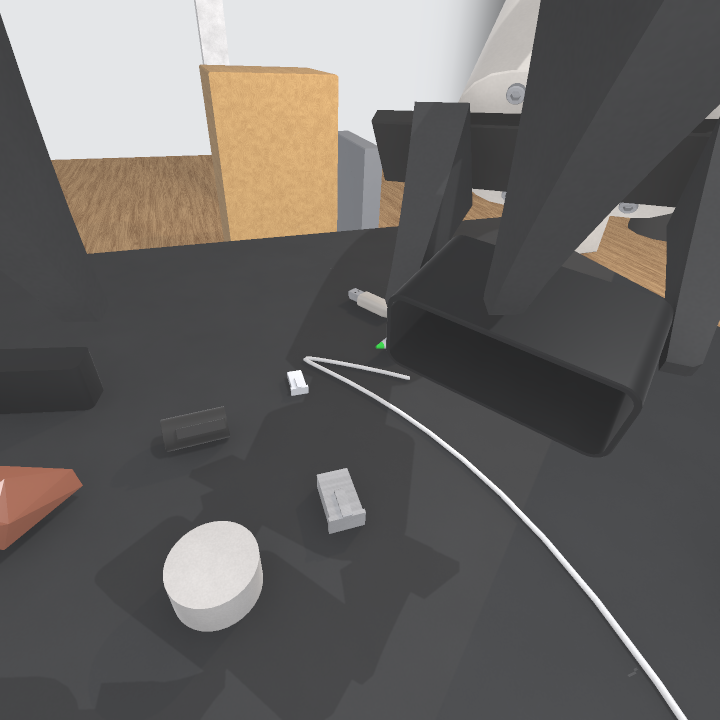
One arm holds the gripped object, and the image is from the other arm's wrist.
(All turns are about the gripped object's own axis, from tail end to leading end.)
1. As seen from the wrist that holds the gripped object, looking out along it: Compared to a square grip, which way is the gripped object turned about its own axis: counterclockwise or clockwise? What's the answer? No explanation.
Counterclockwise
